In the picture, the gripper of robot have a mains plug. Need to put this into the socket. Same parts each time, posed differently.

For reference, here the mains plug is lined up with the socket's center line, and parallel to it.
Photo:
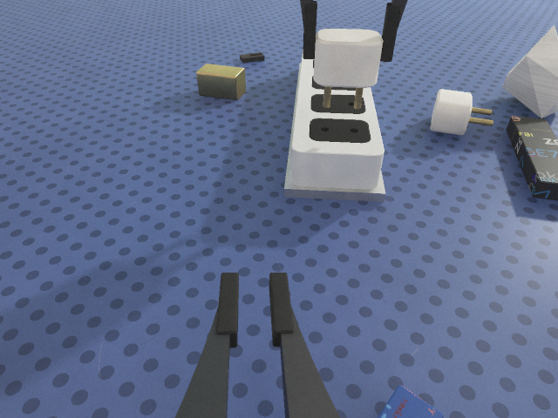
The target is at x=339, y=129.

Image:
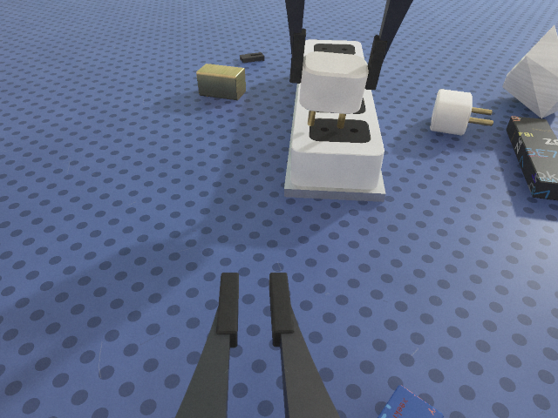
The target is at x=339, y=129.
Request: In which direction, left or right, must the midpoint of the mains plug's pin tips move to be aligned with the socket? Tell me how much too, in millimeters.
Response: 9 mm right

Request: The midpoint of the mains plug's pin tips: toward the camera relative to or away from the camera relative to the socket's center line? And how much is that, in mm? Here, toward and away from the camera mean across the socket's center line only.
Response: 1 mm toward

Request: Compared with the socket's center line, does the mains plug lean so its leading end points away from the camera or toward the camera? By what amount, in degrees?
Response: 8° away
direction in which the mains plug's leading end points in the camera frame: [-0.06, 0.68, 0.73]

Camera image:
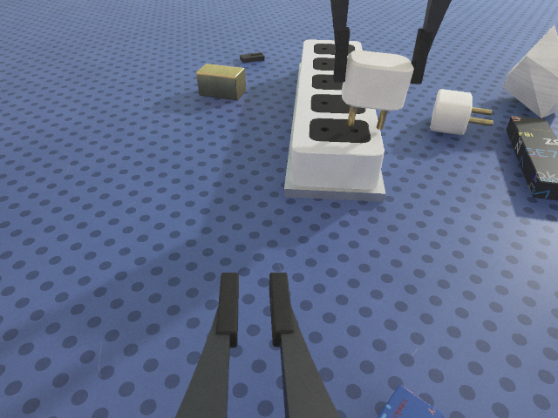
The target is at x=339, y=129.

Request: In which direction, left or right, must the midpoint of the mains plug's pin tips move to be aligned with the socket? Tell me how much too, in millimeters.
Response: 16 mm left
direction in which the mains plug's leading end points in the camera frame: [-0.09, 0.77, 0.63]

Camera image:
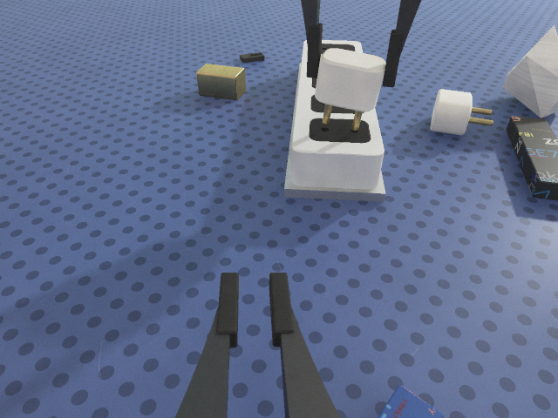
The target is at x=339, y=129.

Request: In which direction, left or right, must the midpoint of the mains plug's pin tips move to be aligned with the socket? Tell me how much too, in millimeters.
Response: 0 mm

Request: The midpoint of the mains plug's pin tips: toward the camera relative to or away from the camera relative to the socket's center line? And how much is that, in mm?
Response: 3 mm toward
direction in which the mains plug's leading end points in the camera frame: [-0.09, 0.76, 0.64]

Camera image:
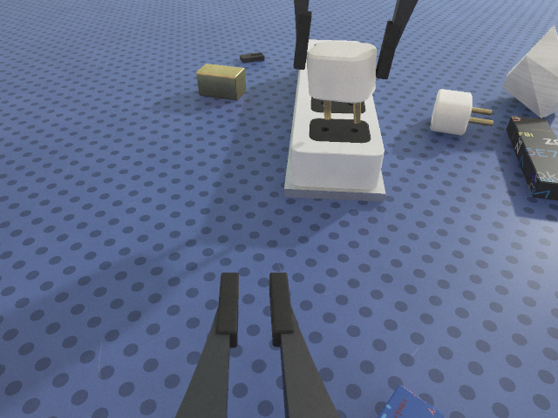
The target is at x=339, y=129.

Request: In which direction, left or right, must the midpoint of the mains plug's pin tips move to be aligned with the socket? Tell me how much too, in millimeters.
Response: 1 mm left

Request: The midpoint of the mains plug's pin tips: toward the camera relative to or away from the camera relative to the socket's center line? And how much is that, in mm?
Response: 7 mm toward
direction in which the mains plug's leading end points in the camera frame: [0.10, 0.78, 0.62]

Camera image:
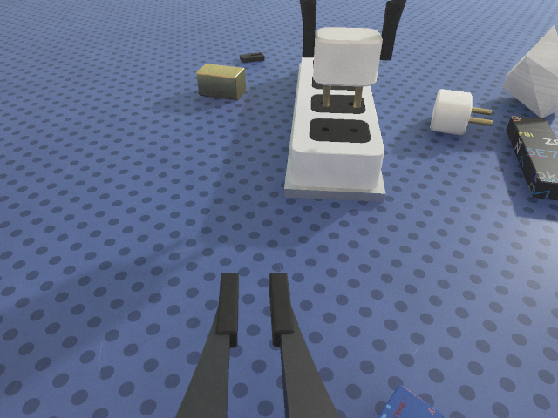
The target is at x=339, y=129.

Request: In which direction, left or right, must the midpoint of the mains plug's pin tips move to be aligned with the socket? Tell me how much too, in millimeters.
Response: 0 mm

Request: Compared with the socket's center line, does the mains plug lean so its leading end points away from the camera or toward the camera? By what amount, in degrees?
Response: 0°
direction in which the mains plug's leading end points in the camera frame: [0.00, 0.78, 0.63]

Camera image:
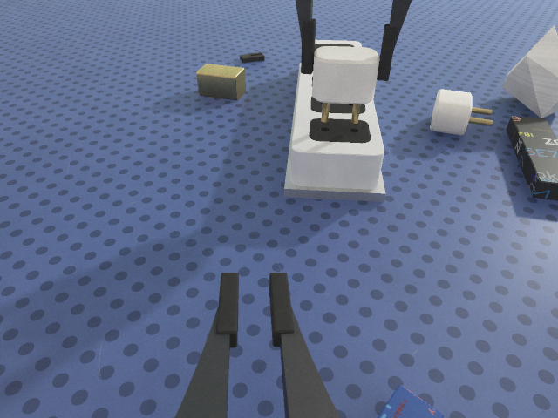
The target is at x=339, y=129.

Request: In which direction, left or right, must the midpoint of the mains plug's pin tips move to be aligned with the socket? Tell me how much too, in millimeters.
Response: 0 mm

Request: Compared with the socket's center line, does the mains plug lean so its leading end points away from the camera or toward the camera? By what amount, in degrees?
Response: 0°
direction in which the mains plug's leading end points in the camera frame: [-0.01, 0.78, 0.63]

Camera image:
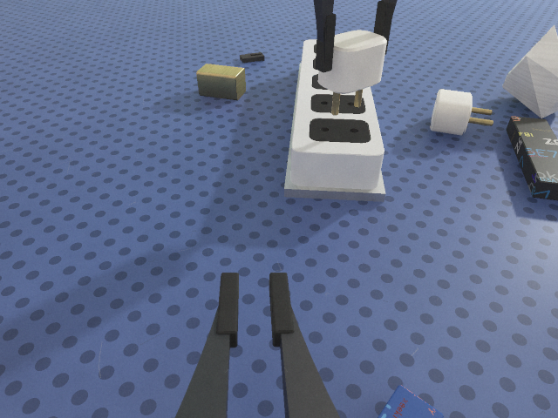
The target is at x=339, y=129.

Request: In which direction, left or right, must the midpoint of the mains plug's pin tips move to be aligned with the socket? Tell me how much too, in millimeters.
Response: 3 mm left

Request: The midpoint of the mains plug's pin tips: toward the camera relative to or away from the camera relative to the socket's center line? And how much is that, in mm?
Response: 2 mm away

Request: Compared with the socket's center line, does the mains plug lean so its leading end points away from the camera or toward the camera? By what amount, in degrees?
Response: 0°
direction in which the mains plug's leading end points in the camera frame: [-0.01, 0.78, 0.63]
